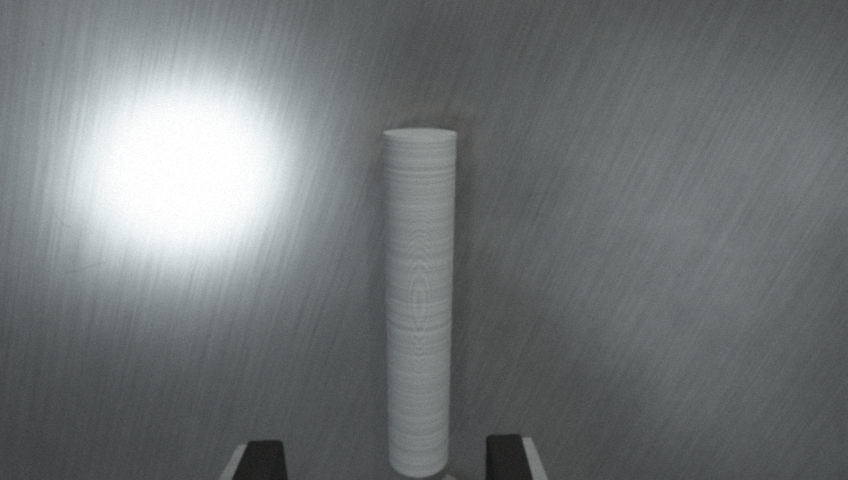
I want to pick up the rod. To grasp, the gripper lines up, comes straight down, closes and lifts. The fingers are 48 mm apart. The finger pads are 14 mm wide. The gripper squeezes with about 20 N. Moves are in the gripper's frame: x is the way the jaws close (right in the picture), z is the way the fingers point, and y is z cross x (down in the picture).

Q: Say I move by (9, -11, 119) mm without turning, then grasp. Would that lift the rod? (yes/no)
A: no
